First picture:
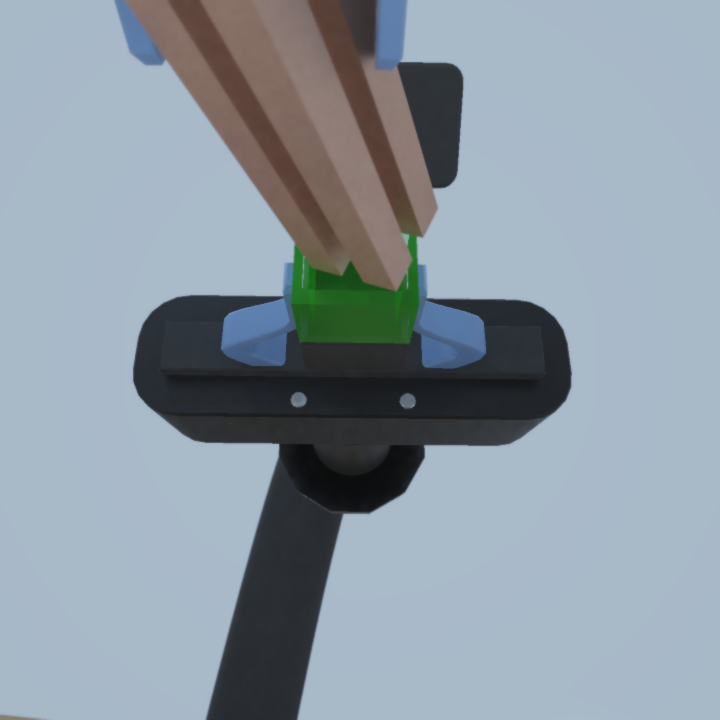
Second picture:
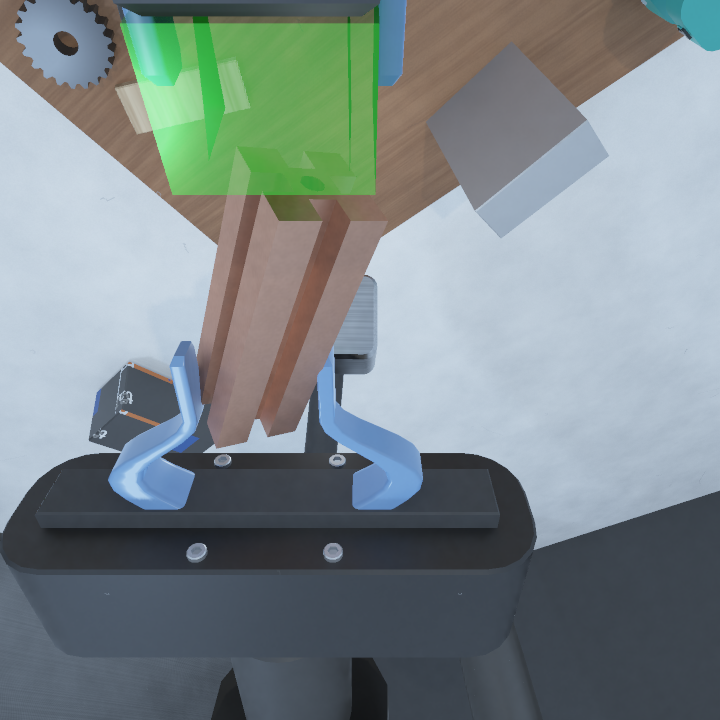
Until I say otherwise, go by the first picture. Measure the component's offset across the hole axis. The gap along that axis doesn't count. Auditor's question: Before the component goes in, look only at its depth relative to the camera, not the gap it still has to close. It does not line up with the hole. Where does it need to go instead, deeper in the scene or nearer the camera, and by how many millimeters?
Deeper in the scene, 3.2 mm
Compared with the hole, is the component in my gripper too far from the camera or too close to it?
It's too close to the camera.
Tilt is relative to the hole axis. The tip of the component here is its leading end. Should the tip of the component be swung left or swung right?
It should be swung left.
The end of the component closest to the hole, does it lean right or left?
It leans right.
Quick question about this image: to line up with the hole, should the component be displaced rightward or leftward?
It should be displaced leftward.
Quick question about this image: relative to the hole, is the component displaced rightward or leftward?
It's displaced rightward.
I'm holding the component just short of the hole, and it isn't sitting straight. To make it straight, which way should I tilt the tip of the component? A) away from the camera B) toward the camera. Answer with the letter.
A
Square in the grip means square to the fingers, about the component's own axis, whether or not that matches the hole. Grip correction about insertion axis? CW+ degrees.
-27°
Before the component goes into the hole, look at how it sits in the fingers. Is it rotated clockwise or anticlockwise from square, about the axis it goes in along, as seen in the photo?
It's rotated clockwise from square.
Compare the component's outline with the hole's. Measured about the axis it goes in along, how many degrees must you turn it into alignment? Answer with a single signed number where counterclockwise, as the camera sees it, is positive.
+26 degrees
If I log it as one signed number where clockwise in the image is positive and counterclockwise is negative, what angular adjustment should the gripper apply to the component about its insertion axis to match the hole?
-26°
